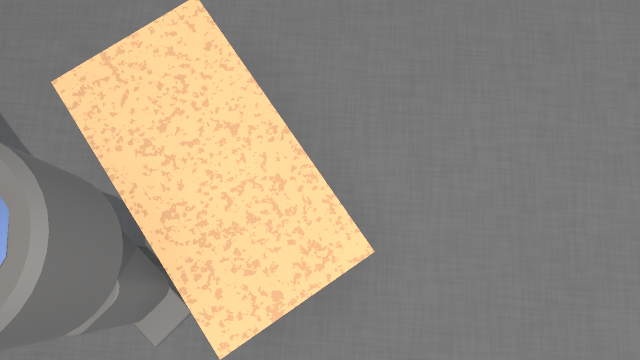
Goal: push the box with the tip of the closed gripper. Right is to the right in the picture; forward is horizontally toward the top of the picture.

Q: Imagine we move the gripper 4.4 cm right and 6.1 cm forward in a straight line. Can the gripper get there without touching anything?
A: No.
